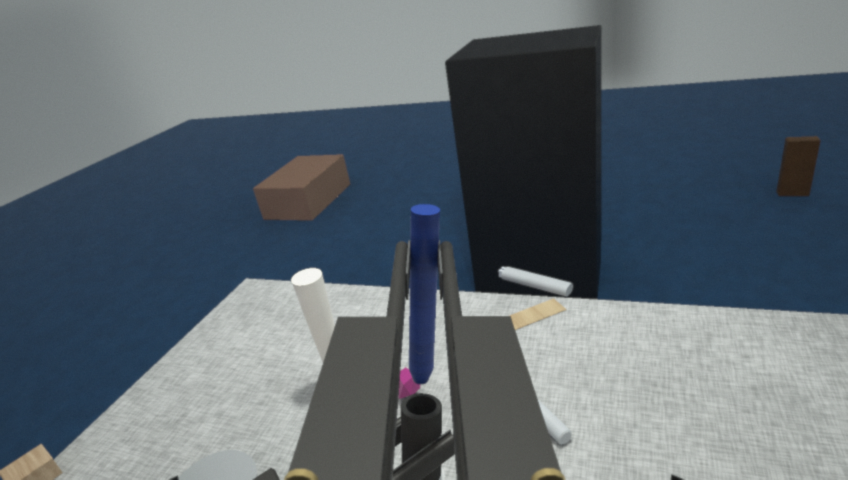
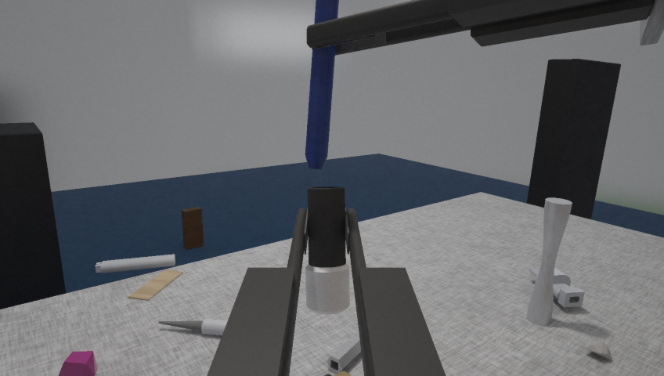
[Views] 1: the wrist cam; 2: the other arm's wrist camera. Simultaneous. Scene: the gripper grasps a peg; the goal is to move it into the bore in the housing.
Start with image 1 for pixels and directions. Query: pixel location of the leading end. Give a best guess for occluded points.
(420, 379)

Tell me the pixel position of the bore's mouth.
(421, 405)

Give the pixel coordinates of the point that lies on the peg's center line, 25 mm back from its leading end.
(422, 327)

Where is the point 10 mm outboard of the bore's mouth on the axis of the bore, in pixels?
(421, 384)

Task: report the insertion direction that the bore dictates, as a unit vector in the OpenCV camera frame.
[0.00, 0.94, 0.34]

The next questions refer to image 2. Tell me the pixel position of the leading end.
(315, 168)

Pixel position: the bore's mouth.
(326, 187)

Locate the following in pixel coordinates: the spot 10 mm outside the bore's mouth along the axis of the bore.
(325, 164)

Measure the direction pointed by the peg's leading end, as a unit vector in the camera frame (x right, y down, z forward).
[-0.07, 0.99, 0.07]

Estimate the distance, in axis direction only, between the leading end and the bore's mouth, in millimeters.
8.3

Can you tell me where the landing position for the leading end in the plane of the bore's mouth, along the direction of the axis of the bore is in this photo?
(315, 187)

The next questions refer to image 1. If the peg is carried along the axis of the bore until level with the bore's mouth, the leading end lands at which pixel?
(420, 396)

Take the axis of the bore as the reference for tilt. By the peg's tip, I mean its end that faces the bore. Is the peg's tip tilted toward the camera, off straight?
No.

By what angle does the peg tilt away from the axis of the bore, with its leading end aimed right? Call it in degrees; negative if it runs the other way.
-1

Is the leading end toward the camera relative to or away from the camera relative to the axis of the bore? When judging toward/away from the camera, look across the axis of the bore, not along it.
away

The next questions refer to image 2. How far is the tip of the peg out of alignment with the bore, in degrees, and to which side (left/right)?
5 degrees, left

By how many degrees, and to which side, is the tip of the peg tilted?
5° to the left
